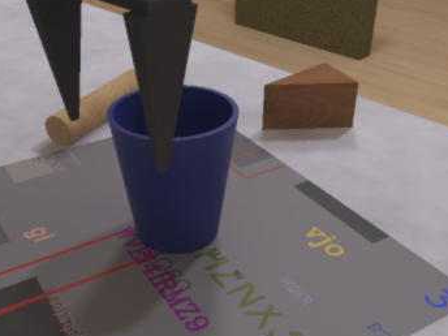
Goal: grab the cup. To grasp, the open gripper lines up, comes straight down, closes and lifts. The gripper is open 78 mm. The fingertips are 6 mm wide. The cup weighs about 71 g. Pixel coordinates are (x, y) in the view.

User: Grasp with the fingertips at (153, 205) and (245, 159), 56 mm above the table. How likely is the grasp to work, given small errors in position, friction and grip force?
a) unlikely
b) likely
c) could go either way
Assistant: c
